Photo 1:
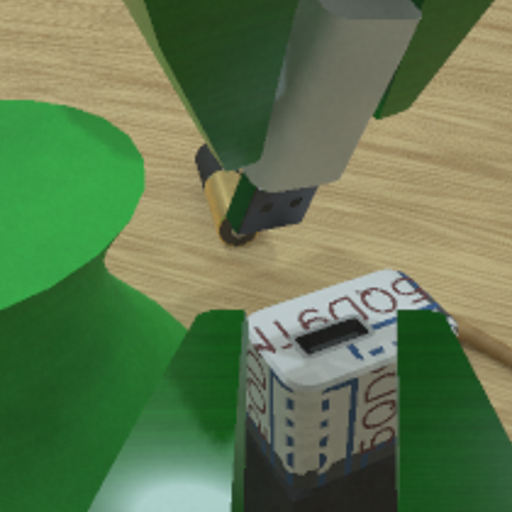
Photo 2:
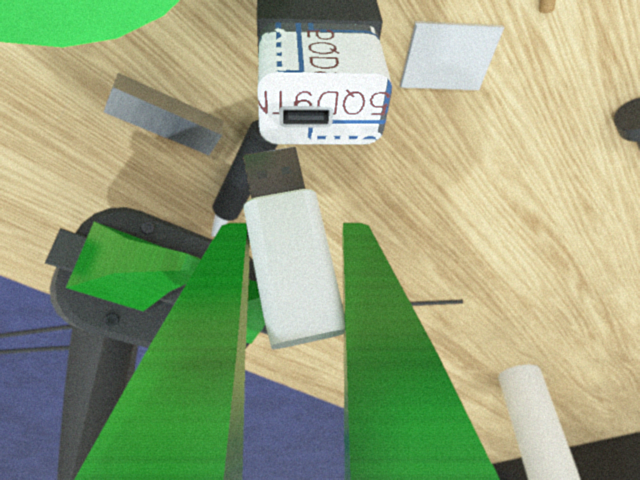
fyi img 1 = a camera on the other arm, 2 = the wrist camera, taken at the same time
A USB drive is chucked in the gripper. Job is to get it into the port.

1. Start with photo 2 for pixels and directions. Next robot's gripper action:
Swing the USB drive's rear end 9 deg left and 19 deg closer to the camera, pivoting on its tip. Turn it 3 deg clockwise, as seen from its rear end. Shift the USB drive 9.3 mm right and 7.2 mm farther from the camera. Then slide it straight in.
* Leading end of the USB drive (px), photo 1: (263, 219)
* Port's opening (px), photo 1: (332, 335)
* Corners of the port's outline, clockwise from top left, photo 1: (293, 338), (355, 316), (370, 333), (307, 355)
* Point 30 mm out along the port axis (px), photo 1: (340, 185)
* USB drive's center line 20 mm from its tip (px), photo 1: (305, 125)
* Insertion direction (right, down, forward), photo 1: [-0.06, 0.75, 0.65]
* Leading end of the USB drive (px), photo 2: (270, 155)
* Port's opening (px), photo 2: (306, 116)
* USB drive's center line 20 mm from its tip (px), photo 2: (287, 236)
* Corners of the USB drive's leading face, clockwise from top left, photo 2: (242, 154), (295, 145), (295, 155), (244, 164)
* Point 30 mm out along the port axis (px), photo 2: (312, 198)
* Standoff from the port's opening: 22.7 mm
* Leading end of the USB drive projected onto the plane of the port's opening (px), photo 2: (269, 95)
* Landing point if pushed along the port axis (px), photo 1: (264, 330)
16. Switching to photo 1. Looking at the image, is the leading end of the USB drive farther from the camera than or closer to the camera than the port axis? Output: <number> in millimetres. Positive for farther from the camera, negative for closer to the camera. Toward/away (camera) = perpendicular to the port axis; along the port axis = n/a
1.1
